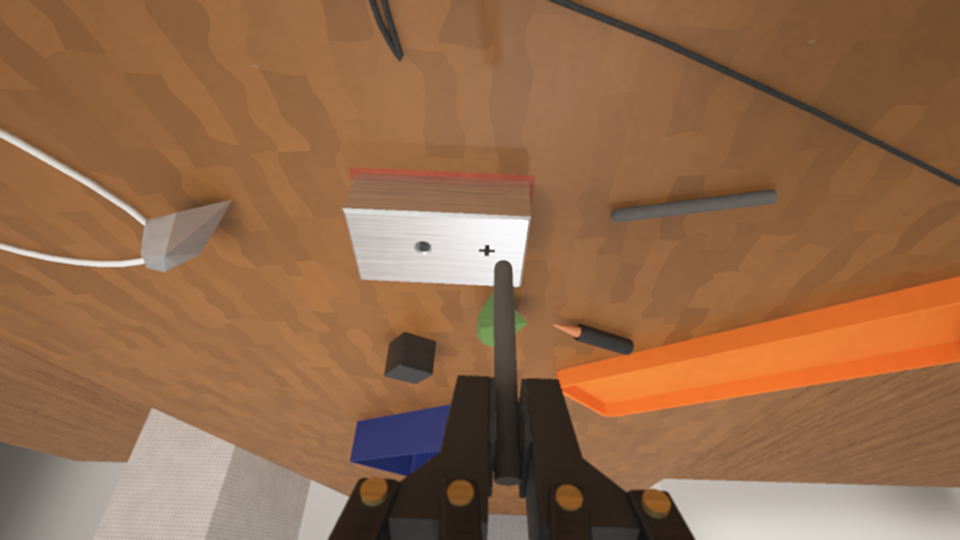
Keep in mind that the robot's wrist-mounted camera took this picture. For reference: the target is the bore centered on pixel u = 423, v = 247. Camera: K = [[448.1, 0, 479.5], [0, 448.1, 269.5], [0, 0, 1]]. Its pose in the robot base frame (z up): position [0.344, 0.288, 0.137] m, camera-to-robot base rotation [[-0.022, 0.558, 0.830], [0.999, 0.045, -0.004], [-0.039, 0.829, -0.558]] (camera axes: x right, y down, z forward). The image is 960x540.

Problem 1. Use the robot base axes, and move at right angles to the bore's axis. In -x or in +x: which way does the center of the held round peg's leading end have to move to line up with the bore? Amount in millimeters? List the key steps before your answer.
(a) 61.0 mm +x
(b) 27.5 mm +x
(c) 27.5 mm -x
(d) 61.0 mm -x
Move right ≈ -28.8 mm, along [0.08, 1.00, 0.01]
Move away from the camera ≈ 30.1 mm, along [0.99, -0.08, 0.15]
x: -28.8 × 0.08 + 30.1 × 0.99 = 27.5 mm
=> b
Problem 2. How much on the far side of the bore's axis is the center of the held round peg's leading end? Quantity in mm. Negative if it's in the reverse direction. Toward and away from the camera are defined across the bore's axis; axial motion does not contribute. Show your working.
Tip at [503, 262], bore at [423, 247]
Gap along the axis ≈ 32.8 mm
Pushed straight in, it lands at [503, 197]
Its miss has a component of 58.3 px towards the camera
Scale that way ≈ 1.94 px/mm
Offset = 58.3 / 1.94 = 30.1 mm
=> -30.1
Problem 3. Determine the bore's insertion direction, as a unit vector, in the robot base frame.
[0.15, 0.00, -0.99]
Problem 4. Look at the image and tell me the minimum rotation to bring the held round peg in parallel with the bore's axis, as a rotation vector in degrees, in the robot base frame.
[1, -1, 0]
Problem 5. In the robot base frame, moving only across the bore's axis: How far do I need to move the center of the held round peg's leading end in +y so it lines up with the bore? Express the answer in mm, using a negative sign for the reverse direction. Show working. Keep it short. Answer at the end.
Move right ≈ -28.8 mm, along [0.08, 1.00, 0.01]
Move away from the camera ≈ 30.1 mm, along [0.99, -0.08, 0.15]
y: -28.8 × 1.0 + 30.1 × -0.08 = -31.2 mm
=> -31.2
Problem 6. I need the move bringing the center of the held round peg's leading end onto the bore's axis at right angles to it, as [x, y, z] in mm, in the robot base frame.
[27.4, -31.0, 4.3]
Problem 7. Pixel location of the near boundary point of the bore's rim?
[423, 242]
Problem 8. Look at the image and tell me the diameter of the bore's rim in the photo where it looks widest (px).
16 px
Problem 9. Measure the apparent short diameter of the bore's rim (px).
11 px
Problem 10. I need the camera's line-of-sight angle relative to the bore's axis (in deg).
45 deg
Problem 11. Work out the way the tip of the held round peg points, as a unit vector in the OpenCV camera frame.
[0.02, -0.74, 0.67]
